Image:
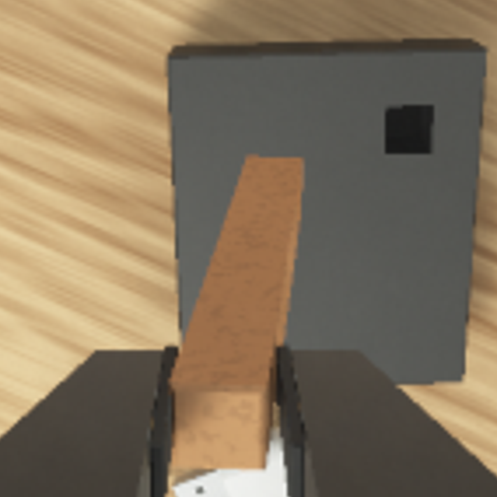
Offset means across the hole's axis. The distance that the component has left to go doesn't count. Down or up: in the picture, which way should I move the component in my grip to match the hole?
down

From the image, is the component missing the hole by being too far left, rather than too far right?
Yes

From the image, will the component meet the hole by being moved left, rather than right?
No

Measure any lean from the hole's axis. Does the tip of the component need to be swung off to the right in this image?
No.

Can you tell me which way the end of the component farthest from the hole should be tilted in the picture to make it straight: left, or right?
Right

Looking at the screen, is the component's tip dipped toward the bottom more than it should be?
No
